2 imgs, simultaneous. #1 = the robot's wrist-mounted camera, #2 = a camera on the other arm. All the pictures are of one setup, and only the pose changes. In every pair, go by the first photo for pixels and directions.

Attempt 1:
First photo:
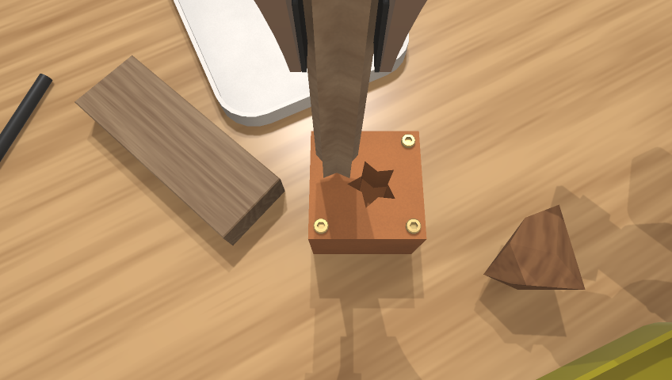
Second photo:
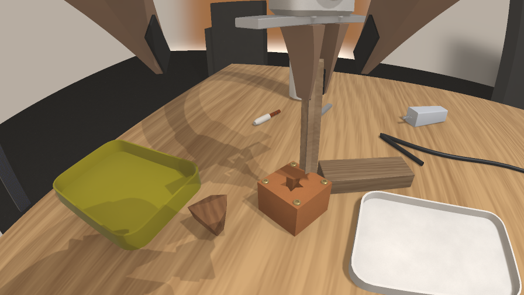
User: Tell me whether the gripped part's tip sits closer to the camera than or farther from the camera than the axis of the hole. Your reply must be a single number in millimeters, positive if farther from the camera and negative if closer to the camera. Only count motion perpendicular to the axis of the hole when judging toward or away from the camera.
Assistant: 4.0

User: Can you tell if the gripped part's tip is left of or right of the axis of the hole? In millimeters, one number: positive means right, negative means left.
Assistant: -16.9

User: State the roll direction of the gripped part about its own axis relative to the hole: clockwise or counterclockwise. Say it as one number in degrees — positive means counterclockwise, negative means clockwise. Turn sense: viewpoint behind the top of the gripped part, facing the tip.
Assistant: -19

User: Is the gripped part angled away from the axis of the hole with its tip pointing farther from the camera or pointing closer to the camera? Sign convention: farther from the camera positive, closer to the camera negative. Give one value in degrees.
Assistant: 1
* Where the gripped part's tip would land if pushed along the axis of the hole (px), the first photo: x=337, y=171

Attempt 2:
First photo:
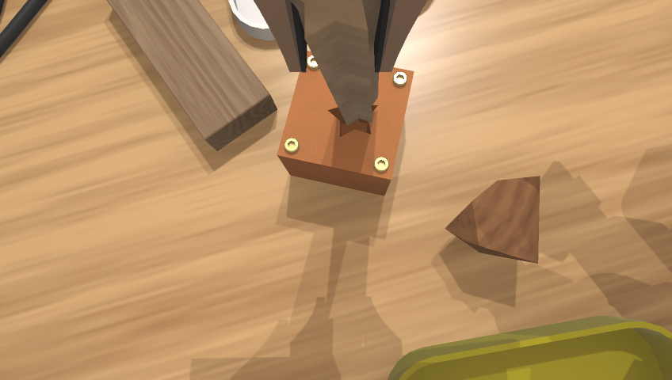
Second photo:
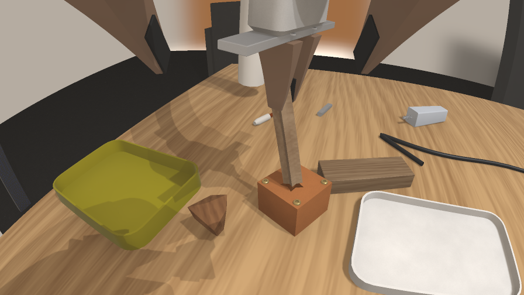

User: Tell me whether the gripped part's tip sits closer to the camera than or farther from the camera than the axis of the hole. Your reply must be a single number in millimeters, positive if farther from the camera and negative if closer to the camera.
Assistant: 2.1

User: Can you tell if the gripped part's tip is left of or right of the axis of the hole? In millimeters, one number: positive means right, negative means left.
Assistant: 1.9

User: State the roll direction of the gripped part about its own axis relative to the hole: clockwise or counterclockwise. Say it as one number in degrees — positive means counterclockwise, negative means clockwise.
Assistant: 0

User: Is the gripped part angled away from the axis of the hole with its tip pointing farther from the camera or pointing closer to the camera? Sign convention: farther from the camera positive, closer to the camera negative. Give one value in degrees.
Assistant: 13
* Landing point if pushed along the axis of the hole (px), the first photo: x=357, y=111

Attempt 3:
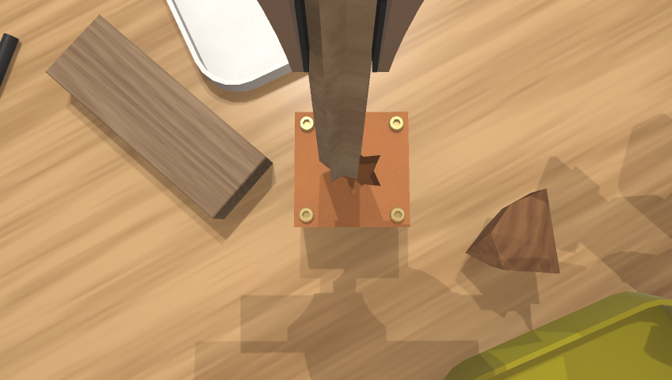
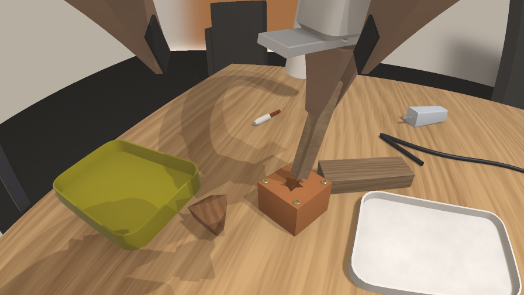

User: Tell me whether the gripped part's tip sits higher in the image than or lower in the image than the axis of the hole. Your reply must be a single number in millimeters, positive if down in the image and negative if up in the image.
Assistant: -1.6

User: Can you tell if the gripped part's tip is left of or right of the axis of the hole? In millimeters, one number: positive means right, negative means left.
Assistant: -7.8

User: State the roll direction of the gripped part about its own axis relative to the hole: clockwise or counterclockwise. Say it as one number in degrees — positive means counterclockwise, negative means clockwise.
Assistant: -9

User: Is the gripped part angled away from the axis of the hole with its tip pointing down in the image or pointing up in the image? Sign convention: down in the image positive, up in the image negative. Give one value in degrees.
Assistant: 14
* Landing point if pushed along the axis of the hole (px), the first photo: x=341, y=167

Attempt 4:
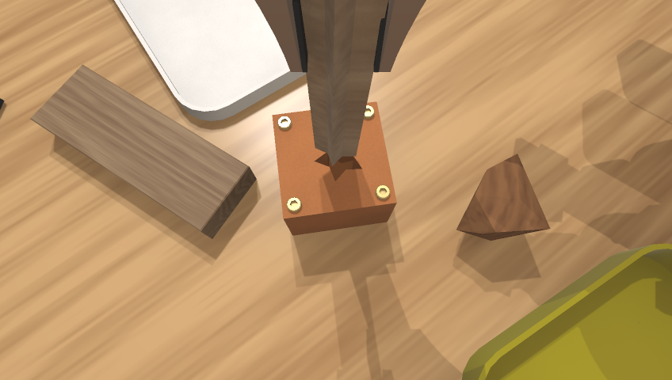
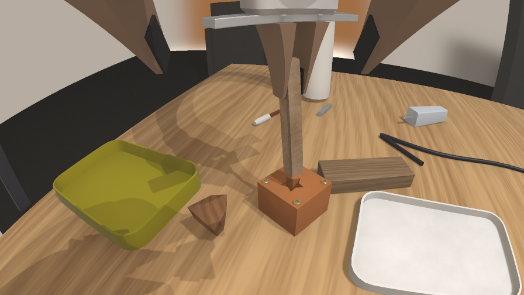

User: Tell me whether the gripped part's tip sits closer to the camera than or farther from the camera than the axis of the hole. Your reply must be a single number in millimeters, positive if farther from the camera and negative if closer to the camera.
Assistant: -0.1

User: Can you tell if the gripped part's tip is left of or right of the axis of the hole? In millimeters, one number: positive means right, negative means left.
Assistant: -1.2

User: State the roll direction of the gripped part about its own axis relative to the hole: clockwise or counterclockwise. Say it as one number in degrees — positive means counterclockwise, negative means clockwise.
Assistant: -2

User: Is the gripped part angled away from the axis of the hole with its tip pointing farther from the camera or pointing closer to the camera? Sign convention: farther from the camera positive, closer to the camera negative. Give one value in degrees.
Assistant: 5
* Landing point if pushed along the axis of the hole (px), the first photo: x=337, y=157
